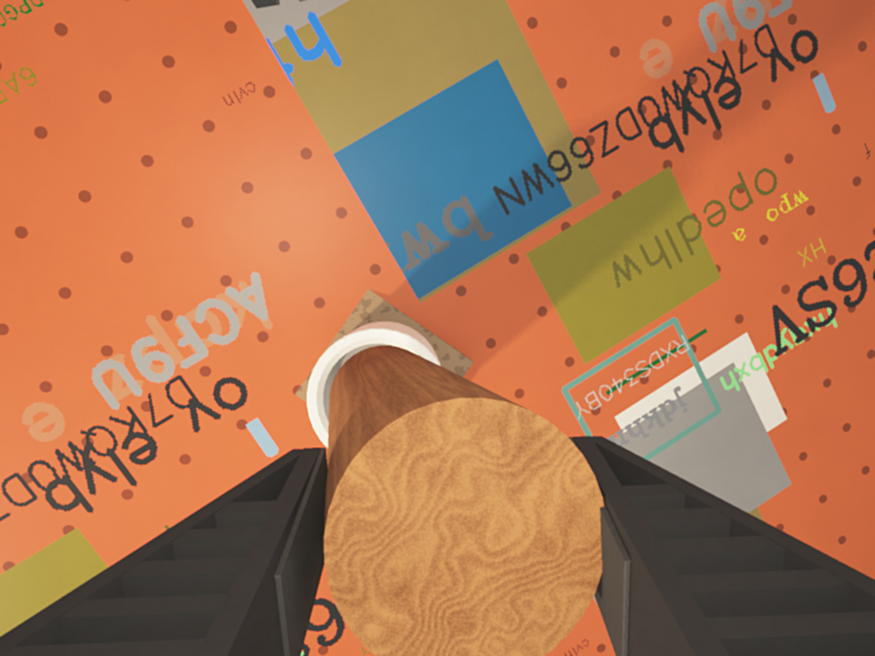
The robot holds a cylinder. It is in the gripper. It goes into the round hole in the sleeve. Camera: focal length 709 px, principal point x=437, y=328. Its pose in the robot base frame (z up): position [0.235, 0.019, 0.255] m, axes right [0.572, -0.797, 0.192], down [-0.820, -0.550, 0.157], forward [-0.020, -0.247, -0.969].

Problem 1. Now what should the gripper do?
Tilt the cylinder's tail end 6 degrees left, pivoting on its tip. Move the cylinder 0.003 m left and 0.002 m down in the image. Then guide it straight in.

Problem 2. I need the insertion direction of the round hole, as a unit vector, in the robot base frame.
[0.00, -0.19, -0.98]

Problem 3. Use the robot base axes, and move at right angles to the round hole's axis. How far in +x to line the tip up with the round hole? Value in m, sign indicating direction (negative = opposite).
-0.003

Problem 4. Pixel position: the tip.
x=385, y=400

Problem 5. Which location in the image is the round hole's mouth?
x=378, y=398

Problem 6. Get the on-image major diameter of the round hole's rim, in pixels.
111

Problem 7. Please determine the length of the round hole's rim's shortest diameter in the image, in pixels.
110

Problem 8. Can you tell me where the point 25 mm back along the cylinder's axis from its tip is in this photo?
x=392, y=412

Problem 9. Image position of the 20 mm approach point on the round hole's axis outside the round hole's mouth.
x=374, y=410

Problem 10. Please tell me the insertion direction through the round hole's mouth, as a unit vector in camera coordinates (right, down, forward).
[-0.04, -0.05, 1.00]

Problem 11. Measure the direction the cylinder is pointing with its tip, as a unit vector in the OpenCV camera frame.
[-0.15, -0.02, 0.99]

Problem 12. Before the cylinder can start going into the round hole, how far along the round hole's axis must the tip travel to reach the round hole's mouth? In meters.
Can't tell exactly from nearly end-on: probably 0.000 to 0.015 m. A look from the side would help.

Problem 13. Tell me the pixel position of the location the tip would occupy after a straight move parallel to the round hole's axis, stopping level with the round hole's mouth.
x=386, y=393

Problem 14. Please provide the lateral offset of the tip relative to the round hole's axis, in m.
0.003

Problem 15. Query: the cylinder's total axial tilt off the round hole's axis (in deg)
6
